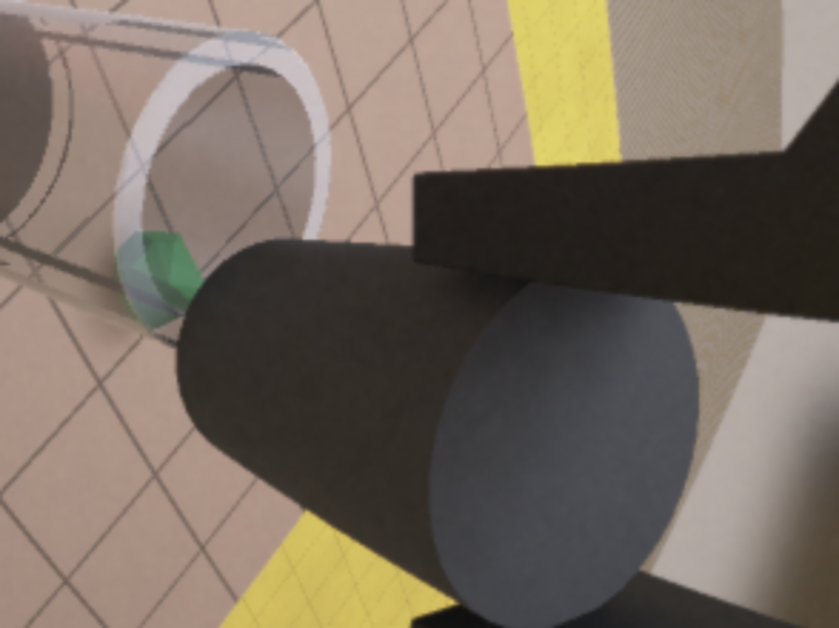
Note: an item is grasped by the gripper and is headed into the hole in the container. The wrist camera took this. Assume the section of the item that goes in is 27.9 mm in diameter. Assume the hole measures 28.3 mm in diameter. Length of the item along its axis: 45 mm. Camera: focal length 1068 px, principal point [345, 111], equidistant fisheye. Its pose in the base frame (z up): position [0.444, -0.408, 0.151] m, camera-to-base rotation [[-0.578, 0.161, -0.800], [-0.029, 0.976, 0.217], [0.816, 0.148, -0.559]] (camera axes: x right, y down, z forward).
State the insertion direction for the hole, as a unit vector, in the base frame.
[0.00, 0.00, -1.00]
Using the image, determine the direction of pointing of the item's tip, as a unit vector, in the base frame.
[-0.34, 0.21, -0.91]
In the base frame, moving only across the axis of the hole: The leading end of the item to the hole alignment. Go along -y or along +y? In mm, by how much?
-y, 17 mm
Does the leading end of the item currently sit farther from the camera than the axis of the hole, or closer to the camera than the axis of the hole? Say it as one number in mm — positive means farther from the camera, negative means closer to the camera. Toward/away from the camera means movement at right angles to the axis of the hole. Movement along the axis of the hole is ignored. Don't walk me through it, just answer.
9
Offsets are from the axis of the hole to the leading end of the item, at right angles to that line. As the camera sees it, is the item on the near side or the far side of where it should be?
the far side
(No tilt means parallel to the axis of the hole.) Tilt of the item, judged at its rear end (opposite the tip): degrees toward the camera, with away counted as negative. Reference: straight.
23.7°
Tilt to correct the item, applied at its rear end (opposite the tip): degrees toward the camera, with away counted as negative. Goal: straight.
-23.7°
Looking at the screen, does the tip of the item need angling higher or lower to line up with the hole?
Higher
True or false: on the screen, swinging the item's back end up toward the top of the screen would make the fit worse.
True
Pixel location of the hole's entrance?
[236, 195]
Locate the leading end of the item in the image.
[281, 353]
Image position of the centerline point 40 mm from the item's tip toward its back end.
[535, 436]
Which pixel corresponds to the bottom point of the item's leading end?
[249, 463]
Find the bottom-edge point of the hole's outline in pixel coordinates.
[197, 322]
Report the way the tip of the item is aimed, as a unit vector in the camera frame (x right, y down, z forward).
[-0.55, 0.02, 0.83]
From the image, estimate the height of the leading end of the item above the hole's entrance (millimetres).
5 mm
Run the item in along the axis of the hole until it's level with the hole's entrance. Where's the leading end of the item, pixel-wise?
[244, 340]
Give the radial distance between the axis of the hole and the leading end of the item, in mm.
17 mm
